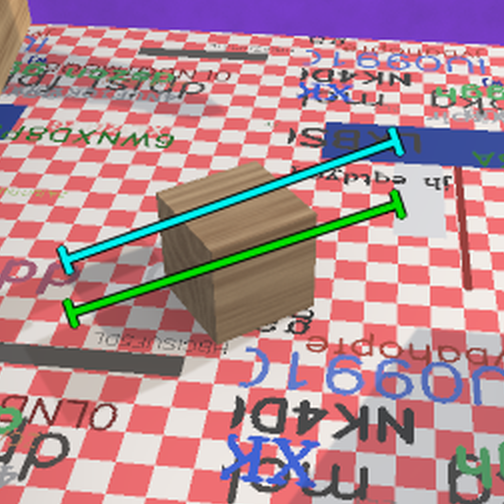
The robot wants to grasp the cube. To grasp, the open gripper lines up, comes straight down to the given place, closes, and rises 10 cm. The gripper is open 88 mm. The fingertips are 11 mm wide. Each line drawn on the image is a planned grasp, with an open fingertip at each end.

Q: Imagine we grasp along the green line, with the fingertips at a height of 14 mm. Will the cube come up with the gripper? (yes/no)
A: yes
